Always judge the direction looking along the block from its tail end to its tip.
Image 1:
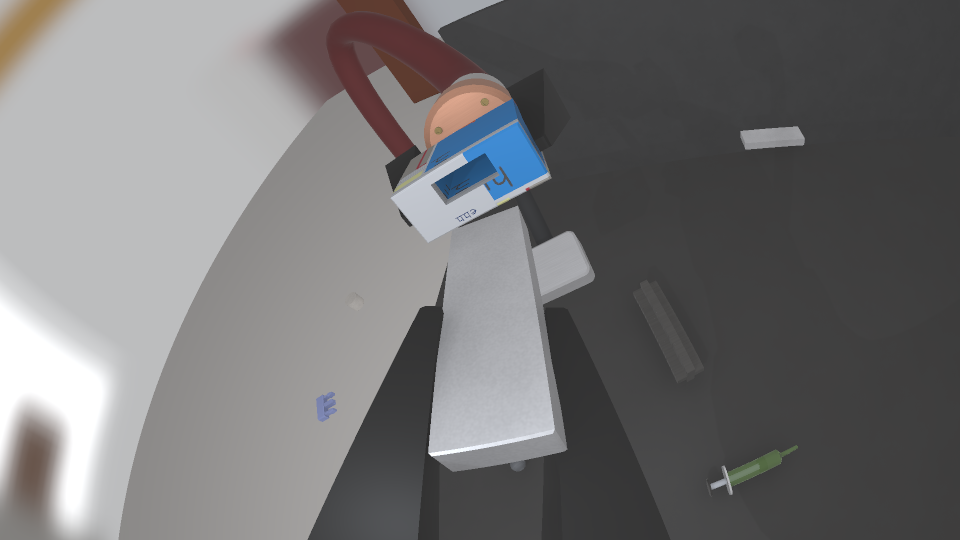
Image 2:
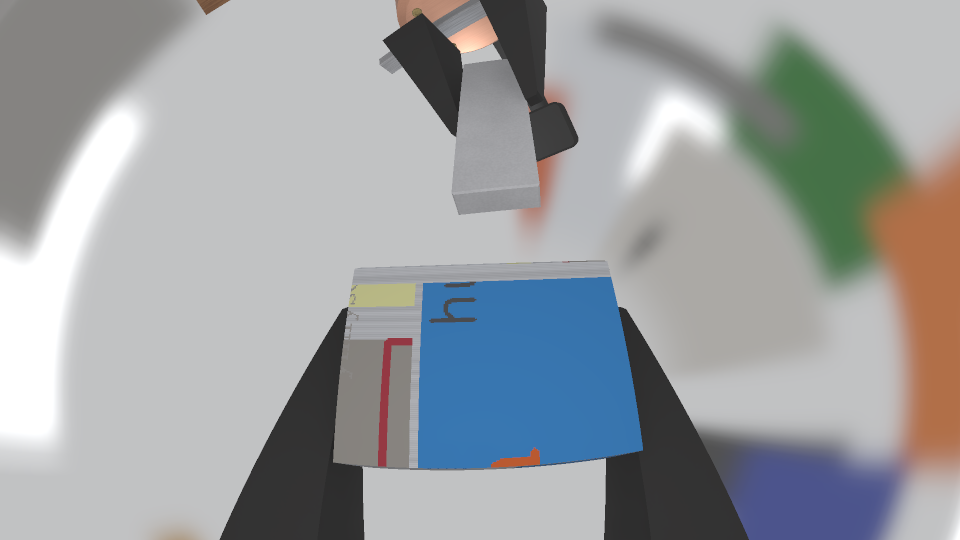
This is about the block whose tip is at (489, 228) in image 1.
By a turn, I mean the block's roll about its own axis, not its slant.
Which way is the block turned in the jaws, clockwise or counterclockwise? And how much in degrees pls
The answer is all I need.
Counterclockwise, 23°
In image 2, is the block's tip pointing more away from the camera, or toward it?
Toward
